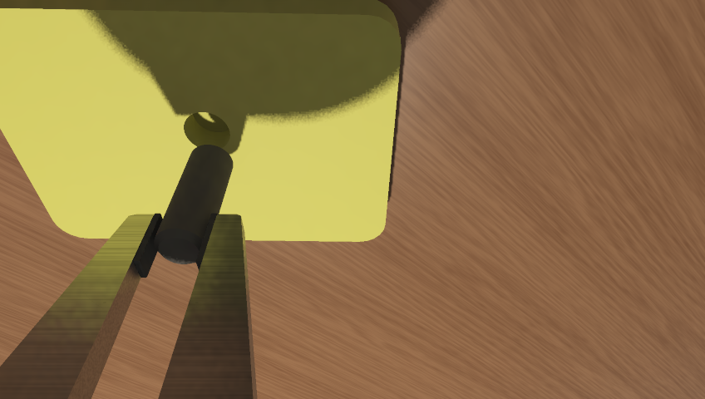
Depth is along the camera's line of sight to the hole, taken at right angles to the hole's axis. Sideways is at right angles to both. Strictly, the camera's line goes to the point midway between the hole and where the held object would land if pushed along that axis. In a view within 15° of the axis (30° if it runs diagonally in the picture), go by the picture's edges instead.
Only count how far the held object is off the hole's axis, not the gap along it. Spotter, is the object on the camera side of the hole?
No

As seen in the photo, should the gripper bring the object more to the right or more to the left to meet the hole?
It should bring it more to the left.

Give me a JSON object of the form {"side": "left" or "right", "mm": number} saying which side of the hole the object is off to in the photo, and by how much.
{"side": "right", "mm": 4}
